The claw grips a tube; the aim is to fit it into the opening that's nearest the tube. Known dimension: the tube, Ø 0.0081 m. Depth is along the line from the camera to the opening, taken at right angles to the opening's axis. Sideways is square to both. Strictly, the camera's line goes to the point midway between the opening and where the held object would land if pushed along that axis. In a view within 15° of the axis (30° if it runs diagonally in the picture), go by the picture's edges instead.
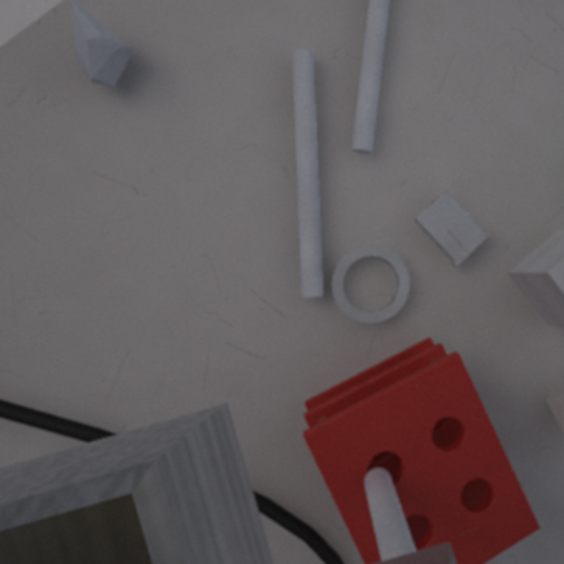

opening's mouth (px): (386, 469)
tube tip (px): (377, 480)
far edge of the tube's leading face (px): (381, 491)
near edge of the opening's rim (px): (380, 453)
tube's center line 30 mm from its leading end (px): (391, 529)
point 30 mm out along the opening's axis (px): (401, 509)
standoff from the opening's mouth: 0.4 mm
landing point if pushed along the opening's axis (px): (377, 479)
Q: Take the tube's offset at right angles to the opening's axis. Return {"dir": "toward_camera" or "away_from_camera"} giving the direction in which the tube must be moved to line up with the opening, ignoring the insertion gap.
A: {"dir": "toward_camera"}
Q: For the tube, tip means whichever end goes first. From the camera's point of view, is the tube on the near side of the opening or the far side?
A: The far side.
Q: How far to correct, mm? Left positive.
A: -3.5 mm
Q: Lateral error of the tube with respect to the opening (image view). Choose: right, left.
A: Left
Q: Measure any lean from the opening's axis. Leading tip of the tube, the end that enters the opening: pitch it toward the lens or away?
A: Away
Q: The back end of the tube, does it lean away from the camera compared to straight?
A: Yes
